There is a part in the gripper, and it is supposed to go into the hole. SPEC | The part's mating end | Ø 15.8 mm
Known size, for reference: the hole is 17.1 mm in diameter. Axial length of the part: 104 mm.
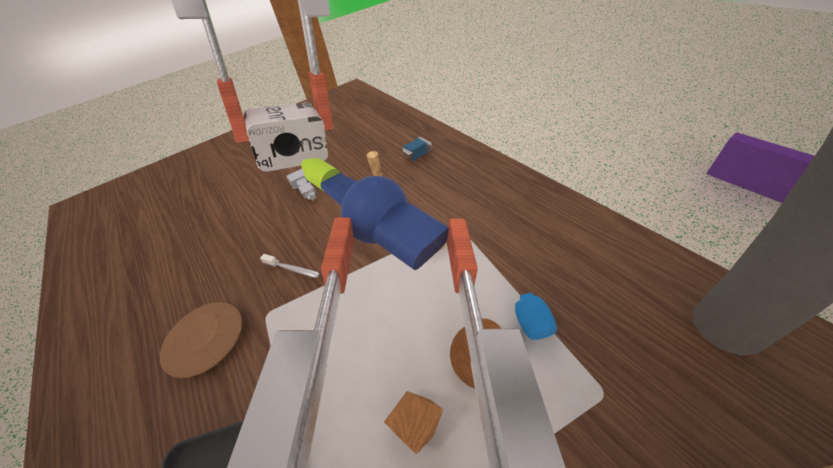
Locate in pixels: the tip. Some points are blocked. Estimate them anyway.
[305, 163]
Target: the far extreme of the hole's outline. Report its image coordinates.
[291, 155]
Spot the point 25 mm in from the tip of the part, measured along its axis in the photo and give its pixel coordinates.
[331, 180]
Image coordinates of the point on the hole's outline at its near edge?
[282, 133]
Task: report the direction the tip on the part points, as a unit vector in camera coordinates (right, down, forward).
[-0.77, -0.51, 0.39]
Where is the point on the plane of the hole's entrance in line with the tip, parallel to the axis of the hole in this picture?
[296, 143]
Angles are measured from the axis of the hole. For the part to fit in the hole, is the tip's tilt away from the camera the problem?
No
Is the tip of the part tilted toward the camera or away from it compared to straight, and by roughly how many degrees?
Toward the camera, 9°
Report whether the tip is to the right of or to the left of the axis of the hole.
right
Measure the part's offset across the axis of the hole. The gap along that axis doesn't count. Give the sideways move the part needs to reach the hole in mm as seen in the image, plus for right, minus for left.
-6.2 mm
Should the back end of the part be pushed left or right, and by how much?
Left, 24°
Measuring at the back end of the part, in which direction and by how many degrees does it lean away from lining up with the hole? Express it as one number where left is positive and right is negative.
-24°
